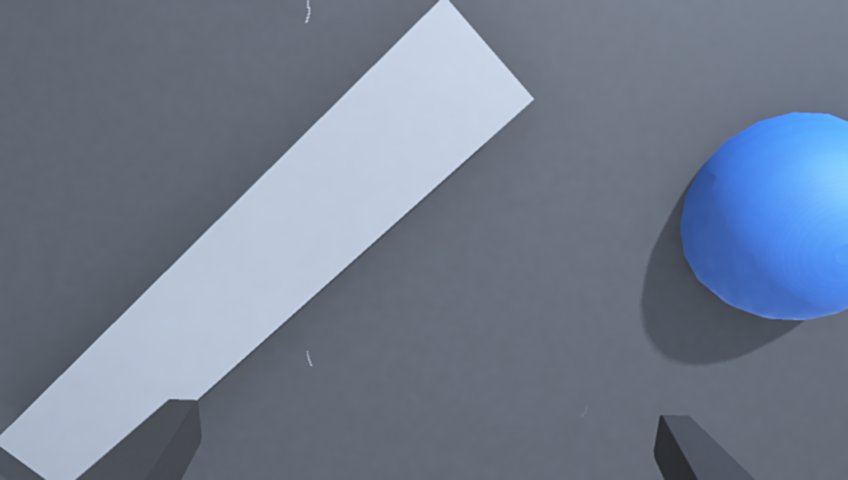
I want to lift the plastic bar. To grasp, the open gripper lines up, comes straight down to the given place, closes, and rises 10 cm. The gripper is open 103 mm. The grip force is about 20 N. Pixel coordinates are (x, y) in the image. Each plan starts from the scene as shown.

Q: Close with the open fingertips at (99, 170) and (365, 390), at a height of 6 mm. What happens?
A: It's held firmly, and lifts cleanly.

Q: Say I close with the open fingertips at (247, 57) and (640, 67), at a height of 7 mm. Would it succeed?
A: No

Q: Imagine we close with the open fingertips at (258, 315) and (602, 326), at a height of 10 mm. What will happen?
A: A finger hits the plastic bar on the way in.
